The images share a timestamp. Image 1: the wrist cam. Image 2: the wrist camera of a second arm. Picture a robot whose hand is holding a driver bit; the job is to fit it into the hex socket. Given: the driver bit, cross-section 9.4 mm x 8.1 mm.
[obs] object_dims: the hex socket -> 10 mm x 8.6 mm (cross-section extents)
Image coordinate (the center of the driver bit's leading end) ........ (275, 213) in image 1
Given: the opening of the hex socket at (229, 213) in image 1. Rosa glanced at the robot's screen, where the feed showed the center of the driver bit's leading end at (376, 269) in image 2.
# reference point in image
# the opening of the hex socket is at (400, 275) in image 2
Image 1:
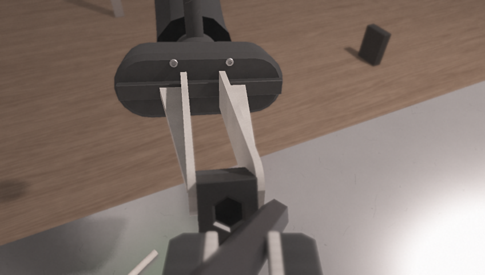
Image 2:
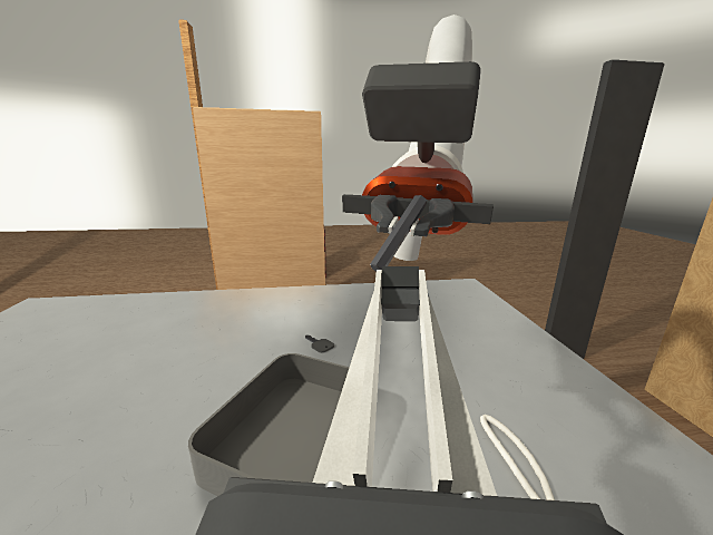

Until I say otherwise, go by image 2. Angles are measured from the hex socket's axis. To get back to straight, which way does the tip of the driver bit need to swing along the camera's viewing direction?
Toward the camera
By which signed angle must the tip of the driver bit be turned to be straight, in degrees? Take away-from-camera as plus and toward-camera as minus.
-4°
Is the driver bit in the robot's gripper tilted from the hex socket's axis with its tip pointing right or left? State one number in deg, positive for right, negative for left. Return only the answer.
-28
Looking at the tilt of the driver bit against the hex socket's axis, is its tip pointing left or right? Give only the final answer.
Left
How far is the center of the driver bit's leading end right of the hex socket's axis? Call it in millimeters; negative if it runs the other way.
-14
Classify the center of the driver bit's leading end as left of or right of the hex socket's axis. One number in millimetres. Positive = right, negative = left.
-14
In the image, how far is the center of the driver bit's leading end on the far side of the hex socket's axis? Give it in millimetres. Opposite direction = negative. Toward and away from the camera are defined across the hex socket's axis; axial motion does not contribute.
1
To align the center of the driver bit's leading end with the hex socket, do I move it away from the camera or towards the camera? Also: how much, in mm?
Towards, 1 mm
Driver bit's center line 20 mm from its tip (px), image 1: (257, 235)
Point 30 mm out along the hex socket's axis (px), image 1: (246, 255)
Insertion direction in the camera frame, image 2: [-0.06, 0.86, -0.50]
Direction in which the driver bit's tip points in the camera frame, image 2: [-0.52, 0.78, -0.35]
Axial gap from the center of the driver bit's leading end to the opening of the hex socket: 4 mm
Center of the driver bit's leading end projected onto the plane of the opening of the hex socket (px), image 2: (376, 275)
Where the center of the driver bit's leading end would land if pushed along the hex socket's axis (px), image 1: (271, 209)
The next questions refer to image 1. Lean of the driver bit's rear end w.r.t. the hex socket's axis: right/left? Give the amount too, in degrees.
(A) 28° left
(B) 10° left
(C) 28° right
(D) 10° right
A
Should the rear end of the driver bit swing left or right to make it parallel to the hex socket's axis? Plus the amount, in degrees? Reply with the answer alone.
Right, 28°
